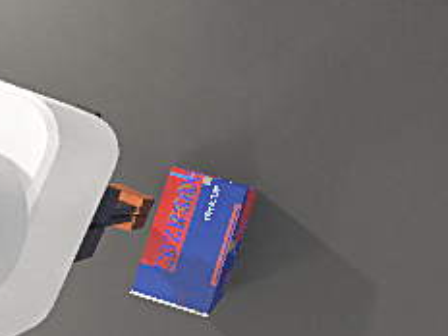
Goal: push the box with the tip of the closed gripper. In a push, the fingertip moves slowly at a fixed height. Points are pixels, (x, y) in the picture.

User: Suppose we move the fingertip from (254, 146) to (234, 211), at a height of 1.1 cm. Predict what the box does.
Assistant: It slides, and turns clockwise by about 10° (seen from above).
